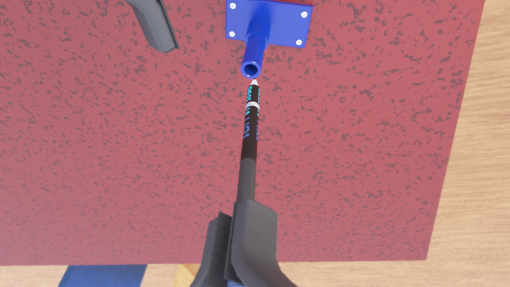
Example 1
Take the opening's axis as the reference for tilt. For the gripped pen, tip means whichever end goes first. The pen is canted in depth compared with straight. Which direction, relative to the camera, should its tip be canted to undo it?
Toward the camera
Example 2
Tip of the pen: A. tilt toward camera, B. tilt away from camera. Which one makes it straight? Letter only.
A
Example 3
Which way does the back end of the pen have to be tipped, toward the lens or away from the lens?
Away from the lens
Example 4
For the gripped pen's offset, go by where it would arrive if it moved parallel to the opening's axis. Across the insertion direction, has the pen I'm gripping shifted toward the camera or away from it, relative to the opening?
It has shifted toward the camera.
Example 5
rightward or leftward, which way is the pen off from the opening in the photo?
rightward
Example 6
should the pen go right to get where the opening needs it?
no
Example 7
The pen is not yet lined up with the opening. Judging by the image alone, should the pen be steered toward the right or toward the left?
Toward the left
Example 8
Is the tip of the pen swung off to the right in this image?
No.
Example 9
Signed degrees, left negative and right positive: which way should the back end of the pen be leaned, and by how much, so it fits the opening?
-3°
